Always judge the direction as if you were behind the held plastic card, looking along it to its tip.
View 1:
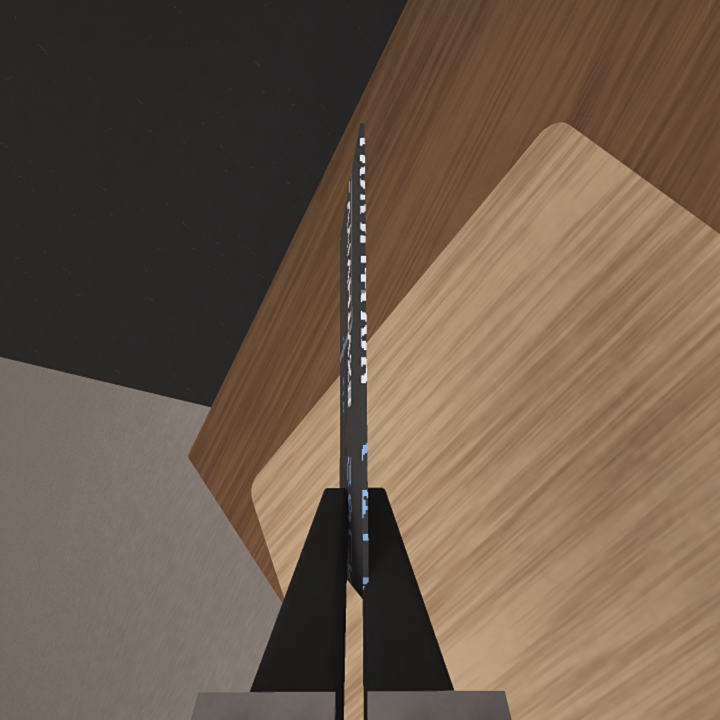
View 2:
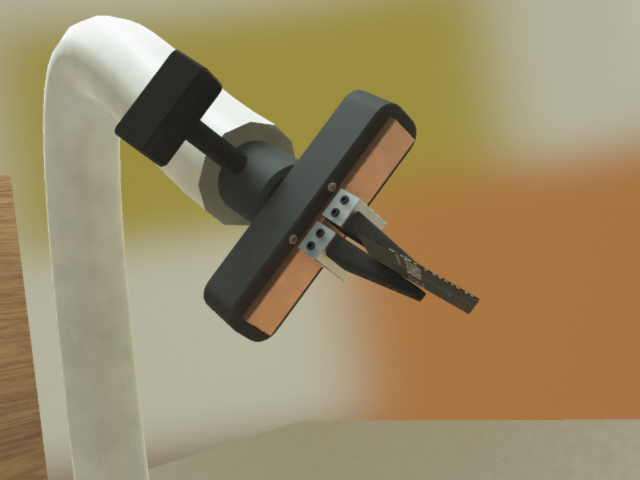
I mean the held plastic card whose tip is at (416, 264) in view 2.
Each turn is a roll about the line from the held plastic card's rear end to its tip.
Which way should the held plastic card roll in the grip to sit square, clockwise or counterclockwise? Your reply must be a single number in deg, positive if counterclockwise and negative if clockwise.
6
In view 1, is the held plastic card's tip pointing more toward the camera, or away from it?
away
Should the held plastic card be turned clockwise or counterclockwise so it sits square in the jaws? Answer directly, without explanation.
counterclockwise
